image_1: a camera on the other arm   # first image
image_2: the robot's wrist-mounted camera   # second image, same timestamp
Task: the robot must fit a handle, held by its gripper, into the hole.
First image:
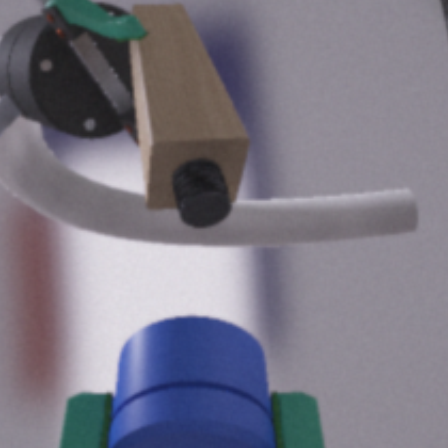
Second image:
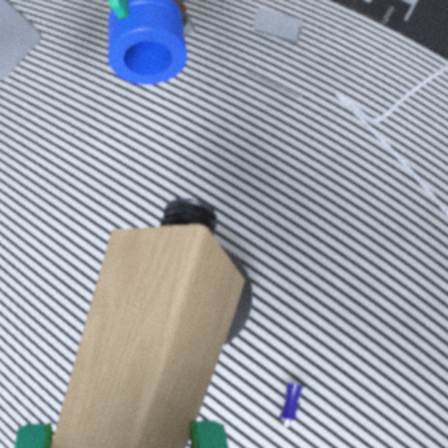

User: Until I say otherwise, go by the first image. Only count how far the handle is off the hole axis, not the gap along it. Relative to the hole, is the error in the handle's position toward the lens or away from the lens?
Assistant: Away from the lens
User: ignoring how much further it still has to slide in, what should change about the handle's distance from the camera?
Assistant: make it closer
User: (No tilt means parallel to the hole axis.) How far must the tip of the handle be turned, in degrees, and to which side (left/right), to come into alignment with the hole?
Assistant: 10 degrees, left
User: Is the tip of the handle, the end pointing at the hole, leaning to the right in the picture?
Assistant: Yes
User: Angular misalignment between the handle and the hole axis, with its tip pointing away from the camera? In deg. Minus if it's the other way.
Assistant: 15
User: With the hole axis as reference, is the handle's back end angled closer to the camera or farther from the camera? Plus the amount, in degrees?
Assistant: closer, 15°
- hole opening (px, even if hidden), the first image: [191, 365]
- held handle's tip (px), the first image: [206, 212]
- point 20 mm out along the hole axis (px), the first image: [191, 295]
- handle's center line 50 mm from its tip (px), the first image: [176, 100]
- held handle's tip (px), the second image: [192, 213]
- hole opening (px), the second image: [147, 58]
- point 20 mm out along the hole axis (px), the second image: [150, 98]
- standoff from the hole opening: 64.9 mm
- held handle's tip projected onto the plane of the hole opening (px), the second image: [176, 56]
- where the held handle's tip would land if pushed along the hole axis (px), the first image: [211, 395]
